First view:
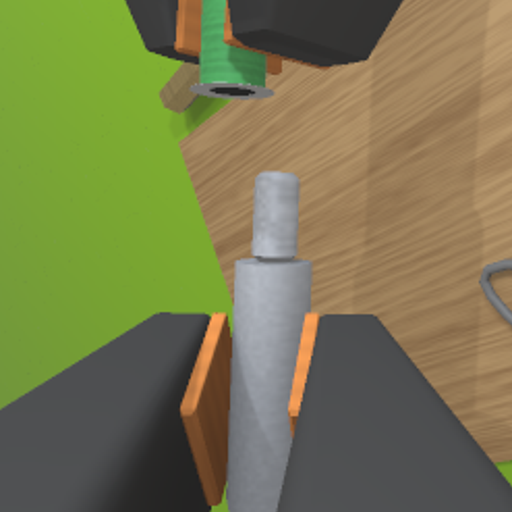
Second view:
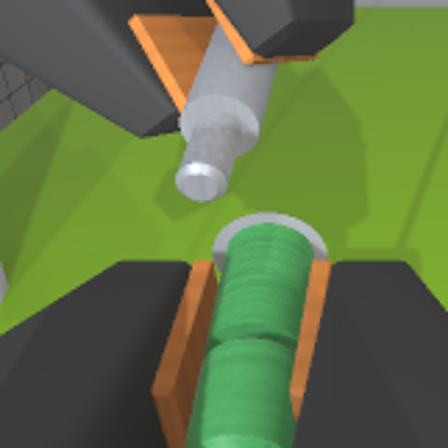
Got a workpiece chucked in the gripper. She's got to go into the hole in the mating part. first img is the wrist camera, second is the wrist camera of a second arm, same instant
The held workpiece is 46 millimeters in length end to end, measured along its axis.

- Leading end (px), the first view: (277, 172)
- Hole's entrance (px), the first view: (232, 91)
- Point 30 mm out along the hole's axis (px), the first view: (227, 319)
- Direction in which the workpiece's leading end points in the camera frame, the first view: [0.03, -1.00, 0.03]
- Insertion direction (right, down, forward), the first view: [0.01, -1.00, 0.06]
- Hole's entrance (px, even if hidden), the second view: (270, 255)
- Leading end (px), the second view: (199, 187)
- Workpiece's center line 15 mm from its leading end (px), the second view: (225, 108)
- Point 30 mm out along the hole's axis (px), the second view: (295, 84)
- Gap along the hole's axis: 11.2 mm
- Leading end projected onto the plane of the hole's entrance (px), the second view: (179, 262)
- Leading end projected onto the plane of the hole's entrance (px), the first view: (279, 83)

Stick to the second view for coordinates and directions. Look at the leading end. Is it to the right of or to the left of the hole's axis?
Left

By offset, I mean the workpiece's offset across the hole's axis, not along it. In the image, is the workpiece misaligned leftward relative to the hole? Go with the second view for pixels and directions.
Yes

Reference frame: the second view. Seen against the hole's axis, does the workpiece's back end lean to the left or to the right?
Right

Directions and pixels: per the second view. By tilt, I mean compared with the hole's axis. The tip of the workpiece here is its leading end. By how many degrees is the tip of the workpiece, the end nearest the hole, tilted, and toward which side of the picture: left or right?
2° to the left

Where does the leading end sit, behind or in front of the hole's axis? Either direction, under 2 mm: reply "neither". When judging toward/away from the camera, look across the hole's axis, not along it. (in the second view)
Behind

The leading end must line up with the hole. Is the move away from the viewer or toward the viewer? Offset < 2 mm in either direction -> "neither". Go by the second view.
Toward

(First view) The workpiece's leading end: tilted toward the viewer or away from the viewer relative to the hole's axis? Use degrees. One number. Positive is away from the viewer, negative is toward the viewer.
-2

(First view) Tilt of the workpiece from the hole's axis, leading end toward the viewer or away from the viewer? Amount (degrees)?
2° toward
